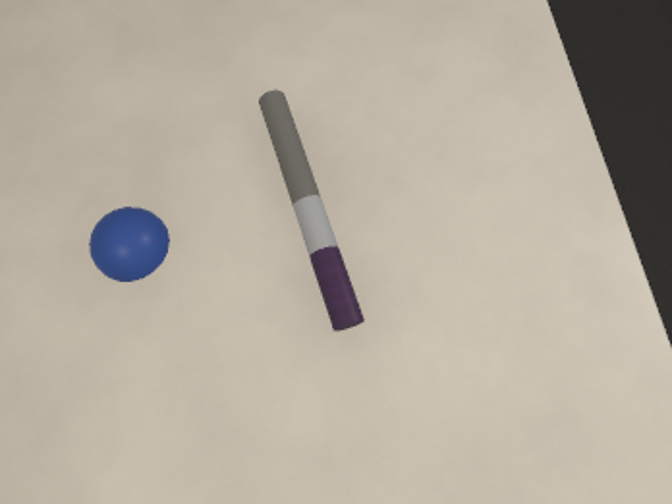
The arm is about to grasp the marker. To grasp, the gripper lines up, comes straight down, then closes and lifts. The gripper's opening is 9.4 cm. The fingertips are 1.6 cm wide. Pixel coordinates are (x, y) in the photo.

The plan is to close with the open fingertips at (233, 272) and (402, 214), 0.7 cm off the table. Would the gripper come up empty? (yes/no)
no
